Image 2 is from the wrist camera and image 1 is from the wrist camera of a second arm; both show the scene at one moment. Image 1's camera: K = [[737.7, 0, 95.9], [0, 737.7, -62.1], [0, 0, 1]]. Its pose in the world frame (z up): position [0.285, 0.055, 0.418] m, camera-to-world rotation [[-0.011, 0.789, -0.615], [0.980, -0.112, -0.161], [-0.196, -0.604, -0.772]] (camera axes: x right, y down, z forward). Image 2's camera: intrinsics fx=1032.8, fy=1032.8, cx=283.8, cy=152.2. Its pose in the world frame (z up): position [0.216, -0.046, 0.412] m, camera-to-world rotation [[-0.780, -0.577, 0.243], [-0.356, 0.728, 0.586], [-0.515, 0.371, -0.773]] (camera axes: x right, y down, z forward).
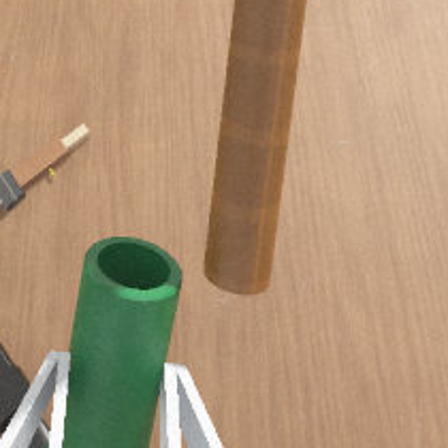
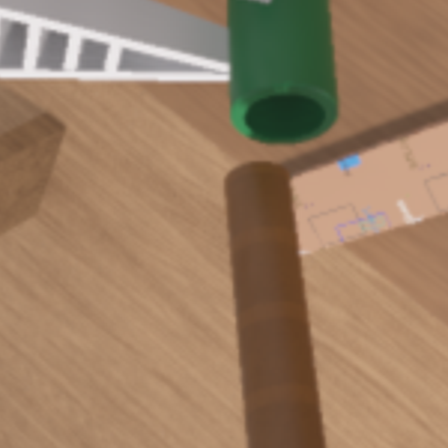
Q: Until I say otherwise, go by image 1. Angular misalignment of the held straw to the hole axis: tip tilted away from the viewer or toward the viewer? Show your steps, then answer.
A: If it were straight, the held straw would be seen about 58° from end-on
It's seen about 59° from end-on
Its back end leans 59 - 58 = 1° away from the viewer, so its tip points toward the viewer
Answer: toward
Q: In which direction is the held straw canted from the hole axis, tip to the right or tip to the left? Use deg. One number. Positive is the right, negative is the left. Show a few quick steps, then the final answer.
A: Tip at (236, 274)
30 mm back along its center line: (259, 91)
If it were straight, that would be at (274, 96)
The difference has a component of 16.1 px to the left
At about 6.88 px/mm, that's 16.1 / 6.88 = 2.3 mm
Its back end leans asin(2.3 / 30) = 4° that way, so its tip points to the right
Answer: 4
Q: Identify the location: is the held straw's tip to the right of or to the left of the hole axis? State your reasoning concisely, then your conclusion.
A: Tip at (236, 274), hole at (133, 264)
Gap along the axis ≈ 1.1 mm
Pushed straight in, it lands at (235, 280)
Its miss has a component of 102.9 px to the right
Scale that way ≈ 6.52 px/mm
Offset = 102.9 / 6.52 = 15.8 mm
Answer: right
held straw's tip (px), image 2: (256, 180)
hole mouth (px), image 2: (284, 117)
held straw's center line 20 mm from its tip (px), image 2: (269, 295)
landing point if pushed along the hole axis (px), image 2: (256, 174)
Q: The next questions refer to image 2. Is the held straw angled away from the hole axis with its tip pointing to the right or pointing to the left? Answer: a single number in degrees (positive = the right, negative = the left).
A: -4
